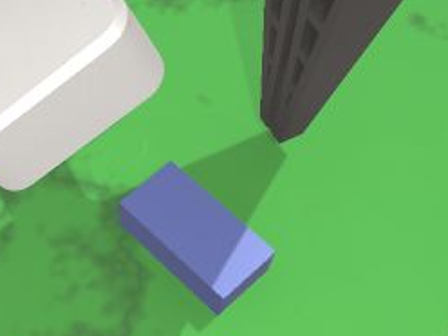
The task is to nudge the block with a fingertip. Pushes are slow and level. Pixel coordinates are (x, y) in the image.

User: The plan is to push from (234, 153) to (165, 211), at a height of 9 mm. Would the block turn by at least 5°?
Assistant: Yes
